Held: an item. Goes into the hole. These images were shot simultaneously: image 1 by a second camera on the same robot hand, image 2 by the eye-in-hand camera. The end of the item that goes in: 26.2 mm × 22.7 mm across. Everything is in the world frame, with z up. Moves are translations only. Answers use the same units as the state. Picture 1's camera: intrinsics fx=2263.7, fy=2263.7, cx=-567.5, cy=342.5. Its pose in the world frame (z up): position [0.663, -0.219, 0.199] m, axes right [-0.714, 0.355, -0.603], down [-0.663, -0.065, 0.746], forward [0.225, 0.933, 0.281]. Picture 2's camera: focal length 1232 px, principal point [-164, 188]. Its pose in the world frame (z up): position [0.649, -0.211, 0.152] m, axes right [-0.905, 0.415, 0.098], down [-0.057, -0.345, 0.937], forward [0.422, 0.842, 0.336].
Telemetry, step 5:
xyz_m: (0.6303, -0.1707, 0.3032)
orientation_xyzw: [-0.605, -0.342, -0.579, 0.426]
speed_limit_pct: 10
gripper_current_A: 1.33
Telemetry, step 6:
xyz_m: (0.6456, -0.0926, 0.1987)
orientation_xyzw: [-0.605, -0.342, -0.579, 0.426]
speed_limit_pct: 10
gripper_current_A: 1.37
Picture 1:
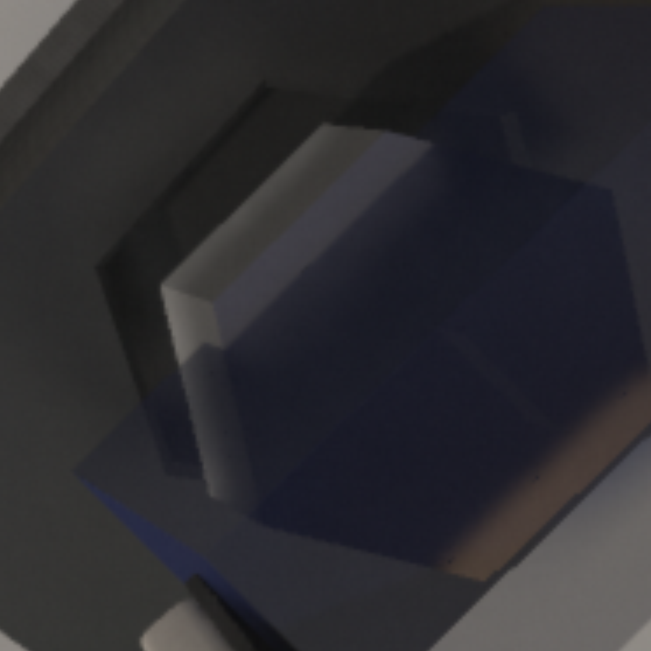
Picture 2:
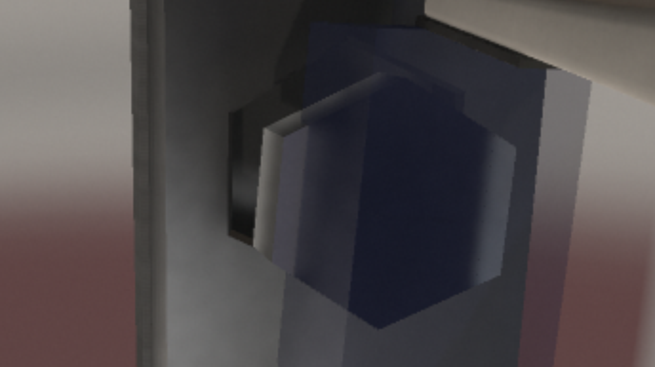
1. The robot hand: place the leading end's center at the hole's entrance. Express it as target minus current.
(0.0023, 0.0067, -0.0005)

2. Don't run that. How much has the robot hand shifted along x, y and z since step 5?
(0.0153, 0.0781, -0.1045)

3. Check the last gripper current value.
1.37 A
